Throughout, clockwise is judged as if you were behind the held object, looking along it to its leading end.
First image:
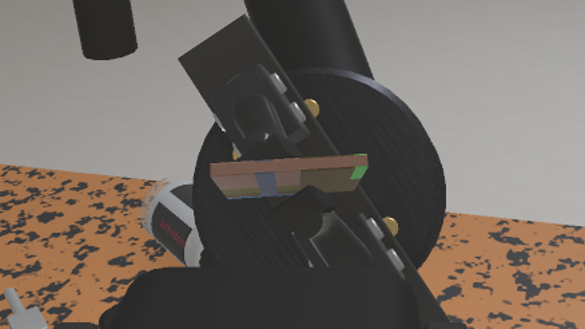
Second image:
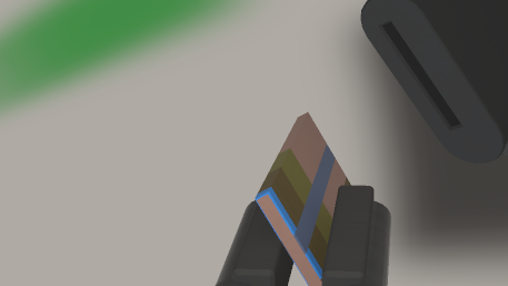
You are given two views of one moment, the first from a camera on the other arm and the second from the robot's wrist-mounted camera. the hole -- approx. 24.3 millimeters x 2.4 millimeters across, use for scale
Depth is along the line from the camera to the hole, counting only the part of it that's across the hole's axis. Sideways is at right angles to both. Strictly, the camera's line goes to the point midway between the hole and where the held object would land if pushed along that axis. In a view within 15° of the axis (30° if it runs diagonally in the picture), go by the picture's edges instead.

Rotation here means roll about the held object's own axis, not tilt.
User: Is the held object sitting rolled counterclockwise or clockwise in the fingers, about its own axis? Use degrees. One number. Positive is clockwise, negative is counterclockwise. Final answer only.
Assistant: -30
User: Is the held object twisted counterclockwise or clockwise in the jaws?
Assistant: Counterclockwise
